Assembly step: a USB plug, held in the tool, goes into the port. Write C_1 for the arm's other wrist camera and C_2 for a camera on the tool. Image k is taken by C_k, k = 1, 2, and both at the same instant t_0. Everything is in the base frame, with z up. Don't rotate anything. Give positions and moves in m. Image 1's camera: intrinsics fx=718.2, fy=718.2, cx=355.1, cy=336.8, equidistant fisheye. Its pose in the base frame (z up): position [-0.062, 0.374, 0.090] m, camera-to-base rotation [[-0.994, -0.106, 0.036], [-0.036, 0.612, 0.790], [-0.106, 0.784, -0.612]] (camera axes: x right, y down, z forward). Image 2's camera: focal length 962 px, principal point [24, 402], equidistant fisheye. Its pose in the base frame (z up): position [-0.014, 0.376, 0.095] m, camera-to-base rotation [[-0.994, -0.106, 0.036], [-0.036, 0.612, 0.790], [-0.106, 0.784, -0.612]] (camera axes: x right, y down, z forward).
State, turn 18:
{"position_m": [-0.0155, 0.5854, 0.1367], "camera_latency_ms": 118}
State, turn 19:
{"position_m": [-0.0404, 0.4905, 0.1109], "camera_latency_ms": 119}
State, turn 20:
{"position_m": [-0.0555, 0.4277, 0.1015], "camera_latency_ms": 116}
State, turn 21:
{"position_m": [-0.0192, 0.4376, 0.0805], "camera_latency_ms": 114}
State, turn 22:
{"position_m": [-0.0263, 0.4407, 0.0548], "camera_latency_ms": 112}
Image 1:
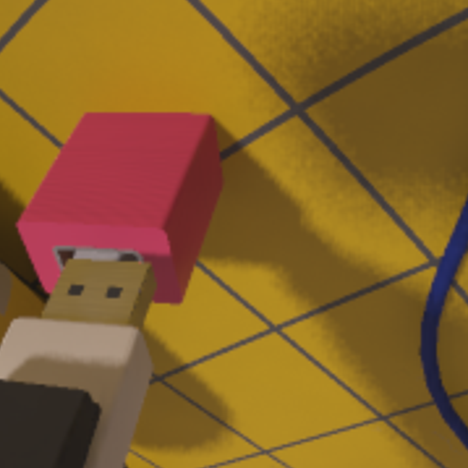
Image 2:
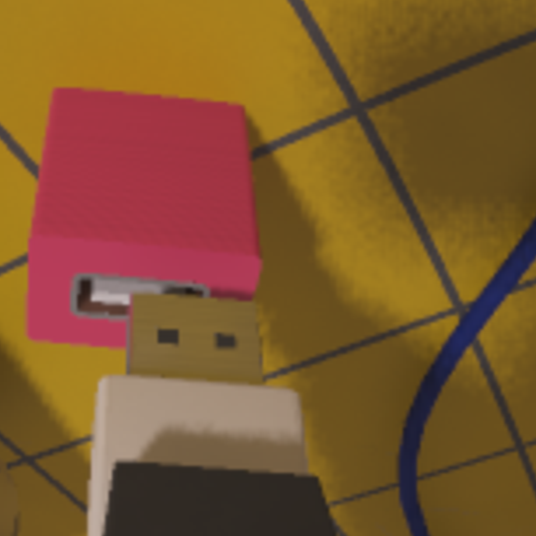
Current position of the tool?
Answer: [-0.0263, 0.4407, 0.0548]

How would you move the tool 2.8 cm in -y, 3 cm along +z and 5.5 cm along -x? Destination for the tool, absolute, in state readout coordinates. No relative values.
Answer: [-0.0813, 0.4127, 0.0848]

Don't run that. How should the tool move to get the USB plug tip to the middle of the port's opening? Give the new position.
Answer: [-0.0217, 0.4448, 0.0500]
